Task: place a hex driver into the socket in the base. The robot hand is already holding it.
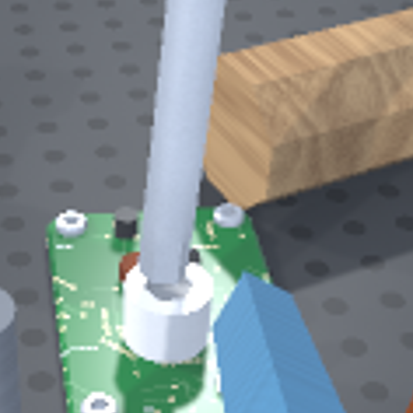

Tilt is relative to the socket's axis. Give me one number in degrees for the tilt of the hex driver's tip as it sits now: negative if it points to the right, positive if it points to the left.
+3°

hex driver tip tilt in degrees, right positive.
-3

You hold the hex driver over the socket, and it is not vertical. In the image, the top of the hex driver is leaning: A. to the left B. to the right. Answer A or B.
B

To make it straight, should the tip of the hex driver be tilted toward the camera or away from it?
The tip should be tilted 5° away from the camera.

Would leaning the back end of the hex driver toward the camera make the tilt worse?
No

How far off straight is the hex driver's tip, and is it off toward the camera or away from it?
5°, toward the camera

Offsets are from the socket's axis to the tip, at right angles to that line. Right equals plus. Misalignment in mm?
-1.5 mm

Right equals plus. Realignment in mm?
1.5 mm

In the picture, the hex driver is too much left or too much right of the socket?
Too much left
